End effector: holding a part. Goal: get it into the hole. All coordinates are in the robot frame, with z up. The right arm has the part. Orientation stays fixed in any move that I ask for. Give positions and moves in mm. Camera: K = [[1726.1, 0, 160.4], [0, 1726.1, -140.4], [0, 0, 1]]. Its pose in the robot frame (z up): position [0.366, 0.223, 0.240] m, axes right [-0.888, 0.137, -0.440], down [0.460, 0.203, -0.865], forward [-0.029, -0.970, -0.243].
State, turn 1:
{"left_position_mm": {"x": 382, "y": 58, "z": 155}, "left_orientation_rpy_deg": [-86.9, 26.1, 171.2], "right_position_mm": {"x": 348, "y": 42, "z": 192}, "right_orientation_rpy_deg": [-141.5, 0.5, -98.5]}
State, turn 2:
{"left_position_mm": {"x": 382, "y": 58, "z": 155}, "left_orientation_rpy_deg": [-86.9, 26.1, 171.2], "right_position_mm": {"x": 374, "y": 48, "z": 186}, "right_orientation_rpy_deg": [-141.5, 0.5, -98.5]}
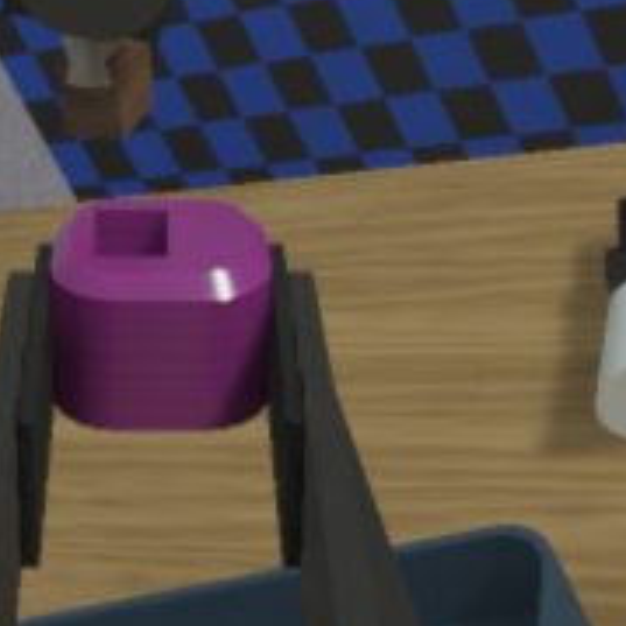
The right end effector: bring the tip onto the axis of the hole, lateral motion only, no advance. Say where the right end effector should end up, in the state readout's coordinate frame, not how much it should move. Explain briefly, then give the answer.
Now at {"x": 374, "y": 48, "z": 186}
Move by {"x": 0, "y": 13, "z": -1}
x: 374 + 0 = 374
y: 48 + 13 = 61
z: 186 - 1 = 185
=> {"x": 374, "y": 61, "z": 185}
